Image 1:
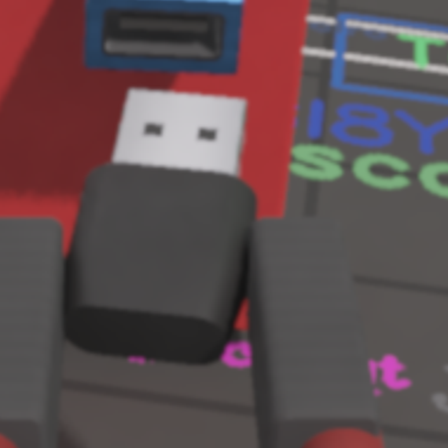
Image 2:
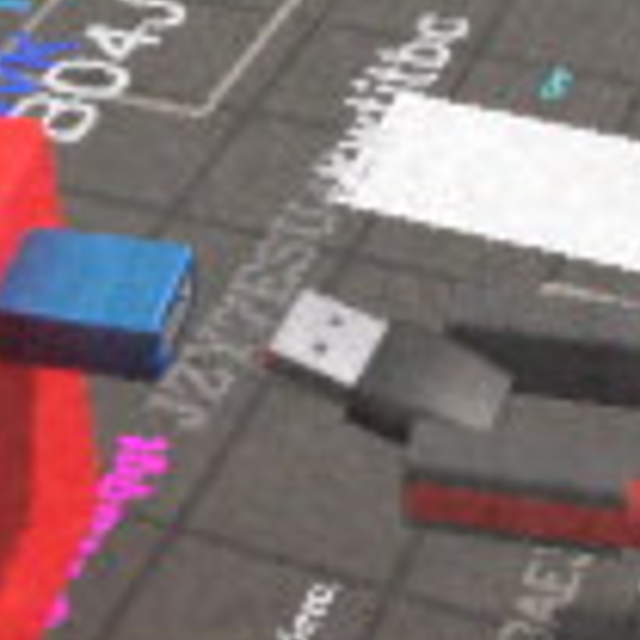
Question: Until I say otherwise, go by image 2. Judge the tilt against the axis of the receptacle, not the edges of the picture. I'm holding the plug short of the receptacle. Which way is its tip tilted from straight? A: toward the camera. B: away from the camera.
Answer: A

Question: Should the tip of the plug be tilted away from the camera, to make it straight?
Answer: Yes

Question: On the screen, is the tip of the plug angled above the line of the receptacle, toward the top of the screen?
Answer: Yes

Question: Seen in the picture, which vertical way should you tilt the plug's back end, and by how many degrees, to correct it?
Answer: Up, 16°

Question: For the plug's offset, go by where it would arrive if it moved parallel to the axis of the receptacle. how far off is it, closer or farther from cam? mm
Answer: farther, 3 mm

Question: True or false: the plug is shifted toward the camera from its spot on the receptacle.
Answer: False

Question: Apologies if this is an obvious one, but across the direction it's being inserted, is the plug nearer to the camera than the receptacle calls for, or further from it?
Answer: further
